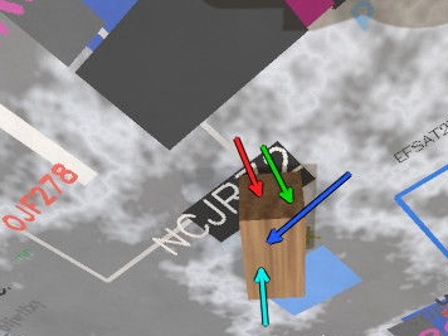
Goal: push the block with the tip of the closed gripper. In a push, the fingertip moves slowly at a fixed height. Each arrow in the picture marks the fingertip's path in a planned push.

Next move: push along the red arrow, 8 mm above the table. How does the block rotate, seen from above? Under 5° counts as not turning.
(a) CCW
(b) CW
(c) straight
c

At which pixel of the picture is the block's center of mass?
(273, 238)

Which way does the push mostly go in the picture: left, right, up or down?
down

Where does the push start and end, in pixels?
From (236, 139) to (259, 194)
